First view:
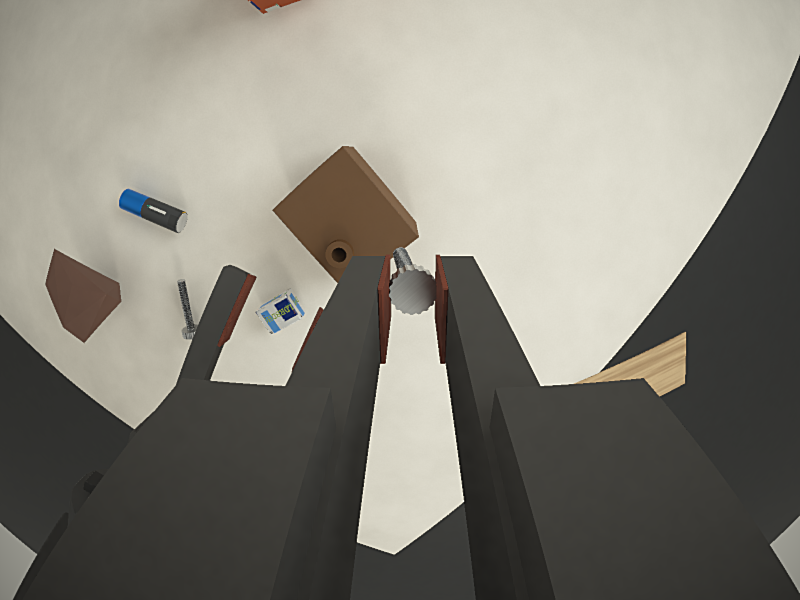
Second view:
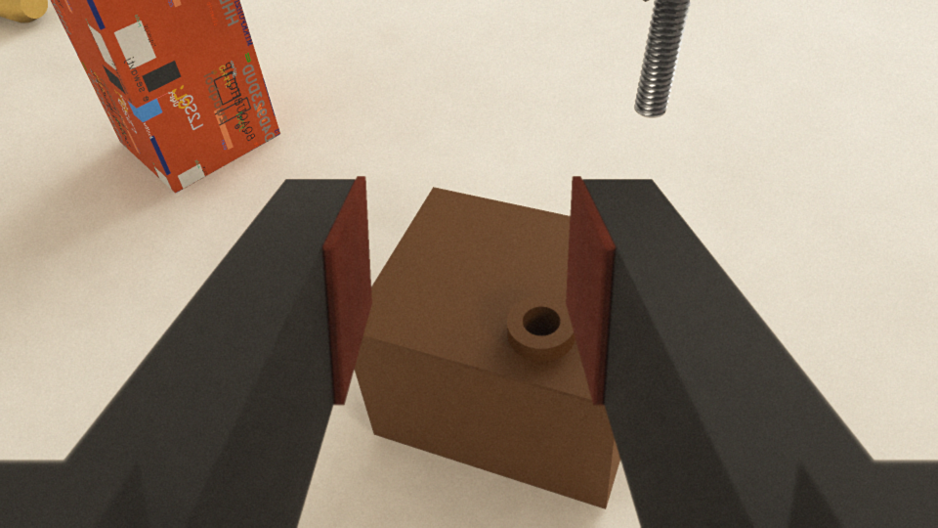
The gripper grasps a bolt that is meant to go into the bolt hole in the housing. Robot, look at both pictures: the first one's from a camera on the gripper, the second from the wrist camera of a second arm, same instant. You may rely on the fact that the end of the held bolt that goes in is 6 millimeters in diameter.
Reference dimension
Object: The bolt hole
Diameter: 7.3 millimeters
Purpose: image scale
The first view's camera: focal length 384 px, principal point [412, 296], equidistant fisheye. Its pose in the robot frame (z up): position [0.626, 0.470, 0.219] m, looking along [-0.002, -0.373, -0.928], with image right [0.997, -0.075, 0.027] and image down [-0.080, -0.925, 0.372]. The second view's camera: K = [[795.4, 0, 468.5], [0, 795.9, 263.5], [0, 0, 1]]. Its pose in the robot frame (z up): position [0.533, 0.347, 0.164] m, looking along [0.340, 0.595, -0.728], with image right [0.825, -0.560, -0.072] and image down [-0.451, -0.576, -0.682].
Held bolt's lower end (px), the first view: [400, 254]
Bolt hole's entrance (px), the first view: [339, 255]
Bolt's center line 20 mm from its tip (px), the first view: [406, 270]
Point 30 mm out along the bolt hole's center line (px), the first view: [327, 275]
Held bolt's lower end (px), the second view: [649, 109]
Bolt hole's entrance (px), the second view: [541, 321]
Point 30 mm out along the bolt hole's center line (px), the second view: [540, 207]
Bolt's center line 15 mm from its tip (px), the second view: [665, 34]
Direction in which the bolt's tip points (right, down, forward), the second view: [-0.02, 0.71, 0.70]
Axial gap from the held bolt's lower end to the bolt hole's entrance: 31.9 mm
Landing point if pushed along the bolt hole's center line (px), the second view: [635, 234]
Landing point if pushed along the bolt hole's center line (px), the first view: [400, 236]
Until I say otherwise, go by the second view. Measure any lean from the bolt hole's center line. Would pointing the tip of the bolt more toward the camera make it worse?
Yes
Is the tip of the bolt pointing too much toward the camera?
Yes
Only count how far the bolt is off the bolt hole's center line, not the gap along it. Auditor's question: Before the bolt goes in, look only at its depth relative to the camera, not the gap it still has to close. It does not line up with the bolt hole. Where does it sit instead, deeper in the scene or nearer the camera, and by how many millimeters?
Deeper in the scene, 25.1 mm
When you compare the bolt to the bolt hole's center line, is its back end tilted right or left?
Right
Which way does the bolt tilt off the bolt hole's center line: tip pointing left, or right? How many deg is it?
5° left
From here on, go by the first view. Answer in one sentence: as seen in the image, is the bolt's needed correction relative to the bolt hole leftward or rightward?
Its needed correction is leftward.
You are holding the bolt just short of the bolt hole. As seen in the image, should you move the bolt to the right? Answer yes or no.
No
